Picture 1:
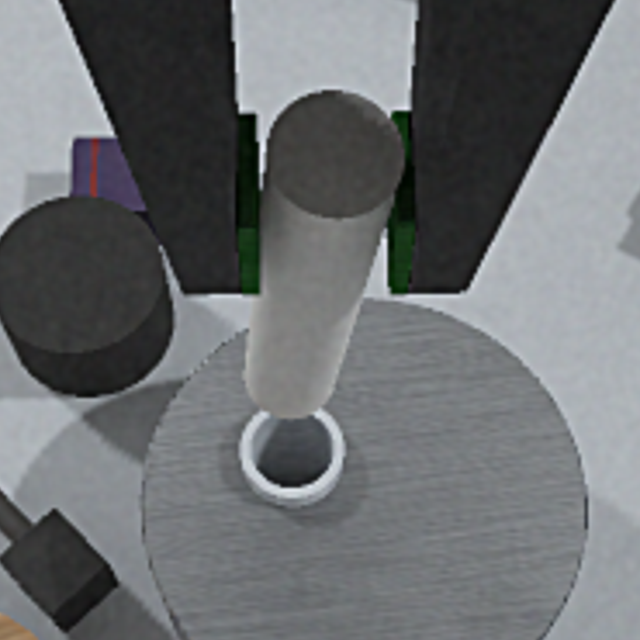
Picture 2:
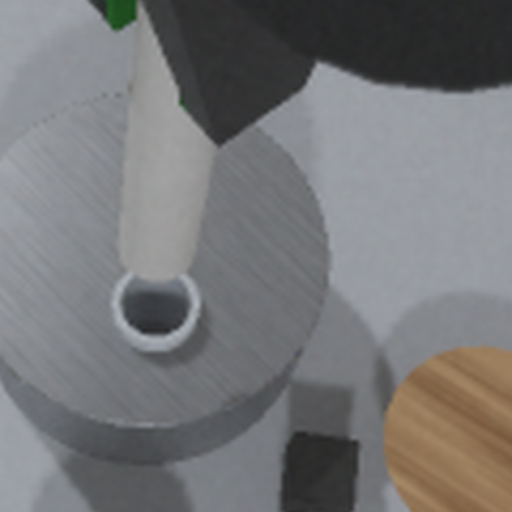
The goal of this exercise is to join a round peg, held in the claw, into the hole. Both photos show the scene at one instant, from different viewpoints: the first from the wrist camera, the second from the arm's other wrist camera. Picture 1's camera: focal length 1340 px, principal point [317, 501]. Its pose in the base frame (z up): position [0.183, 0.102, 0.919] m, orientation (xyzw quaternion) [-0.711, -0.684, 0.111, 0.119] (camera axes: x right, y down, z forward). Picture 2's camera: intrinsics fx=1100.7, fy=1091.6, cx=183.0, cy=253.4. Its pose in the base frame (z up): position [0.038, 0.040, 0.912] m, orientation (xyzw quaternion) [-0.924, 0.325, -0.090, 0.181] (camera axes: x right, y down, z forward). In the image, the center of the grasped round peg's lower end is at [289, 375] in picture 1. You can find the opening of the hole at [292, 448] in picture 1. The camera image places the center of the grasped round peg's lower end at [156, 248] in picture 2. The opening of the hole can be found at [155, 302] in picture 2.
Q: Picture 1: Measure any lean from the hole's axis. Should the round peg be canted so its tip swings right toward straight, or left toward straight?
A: Right

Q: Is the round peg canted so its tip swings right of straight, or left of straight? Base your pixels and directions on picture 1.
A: Left

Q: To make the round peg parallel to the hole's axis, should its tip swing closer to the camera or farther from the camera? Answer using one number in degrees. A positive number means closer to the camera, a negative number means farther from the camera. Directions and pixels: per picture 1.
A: 7

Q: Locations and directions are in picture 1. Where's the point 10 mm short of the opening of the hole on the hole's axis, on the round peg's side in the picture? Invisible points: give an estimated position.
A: [291, 428]

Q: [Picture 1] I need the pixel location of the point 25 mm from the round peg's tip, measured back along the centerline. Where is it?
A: [300, 323]

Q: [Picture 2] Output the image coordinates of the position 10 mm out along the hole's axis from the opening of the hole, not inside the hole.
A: [157, 286]

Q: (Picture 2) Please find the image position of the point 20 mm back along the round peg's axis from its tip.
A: [164, 189]

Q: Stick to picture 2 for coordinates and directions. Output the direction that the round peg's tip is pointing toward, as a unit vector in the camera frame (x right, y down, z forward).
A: [-0.09, 0.51, 0.86]

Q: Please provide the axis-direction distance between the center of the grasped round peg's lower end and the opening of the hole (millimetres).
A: 30.9

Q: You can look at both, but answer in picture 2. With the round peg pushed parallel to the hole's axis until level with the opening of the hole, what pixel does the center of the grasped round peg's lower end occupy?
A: [152, 304]

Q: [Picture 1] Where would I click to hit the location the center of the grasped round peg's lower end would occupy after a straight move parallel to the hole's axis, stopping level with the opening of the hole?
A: [292, 444]
